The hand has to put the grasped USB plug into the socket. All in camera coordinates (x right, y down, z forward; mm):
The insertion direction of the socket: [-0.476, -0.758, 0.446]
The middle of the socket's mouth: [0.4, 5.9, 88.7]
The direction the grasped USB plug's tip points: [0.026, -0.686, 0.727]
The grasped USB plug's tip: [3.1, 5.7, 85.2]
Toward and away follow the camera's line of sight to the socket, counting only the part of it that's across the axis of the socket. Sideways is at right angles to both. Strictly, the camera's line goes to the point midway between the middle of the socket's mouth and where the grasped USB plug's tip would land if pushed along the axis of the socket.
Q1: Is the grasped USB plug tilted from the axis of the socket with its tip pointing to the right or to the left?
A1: Right
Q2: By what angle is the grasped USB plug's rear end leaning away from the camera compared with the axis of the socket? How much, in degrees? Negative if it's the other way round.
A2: -25
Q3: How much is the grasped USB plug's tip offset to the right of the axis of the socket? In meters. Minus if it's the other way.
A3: +0.0023
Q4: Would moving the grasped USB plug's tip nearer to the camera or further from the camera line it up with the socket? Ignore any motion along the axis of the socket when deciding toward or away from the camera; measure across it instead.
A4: Further
